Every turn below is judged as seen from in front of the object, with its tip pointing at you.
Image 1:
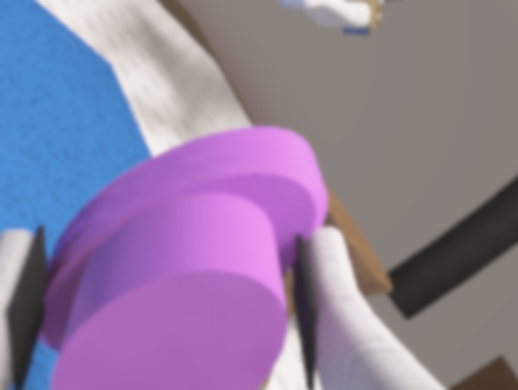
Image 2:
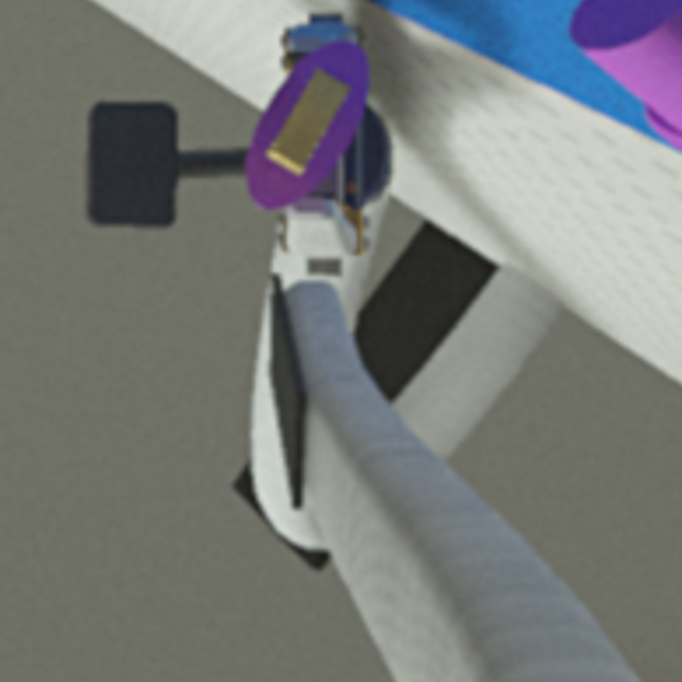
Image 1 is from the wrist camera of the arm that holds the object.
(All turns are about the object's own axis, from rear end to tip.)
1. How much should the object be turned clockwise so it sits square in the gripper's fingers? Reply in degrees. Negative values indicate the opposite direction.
-30
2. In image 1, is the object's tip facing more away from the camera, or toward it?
Away
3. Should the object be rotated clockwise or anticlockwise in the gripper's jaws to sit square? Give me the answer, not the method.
Anticlockwise
